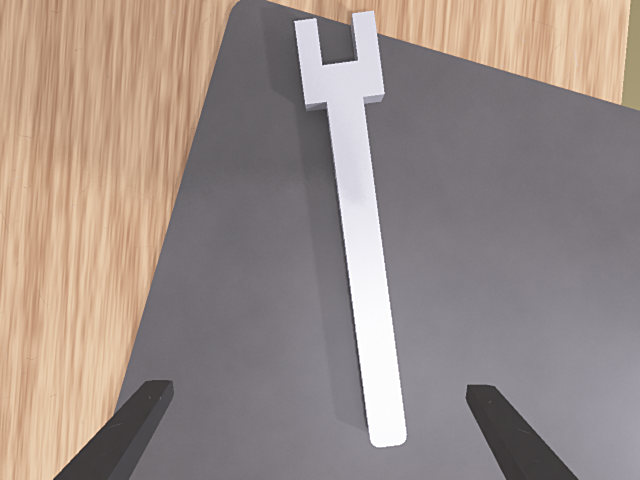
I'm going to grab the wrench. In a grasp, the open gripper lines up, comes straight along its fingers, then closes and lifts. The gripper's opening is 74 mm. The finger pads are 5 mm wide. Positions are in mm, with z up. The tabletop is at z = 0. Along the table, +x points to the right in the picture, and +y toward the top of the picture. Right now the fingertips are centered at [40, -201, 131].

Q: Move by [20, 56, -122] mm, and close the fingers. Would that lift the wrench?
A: Yes.
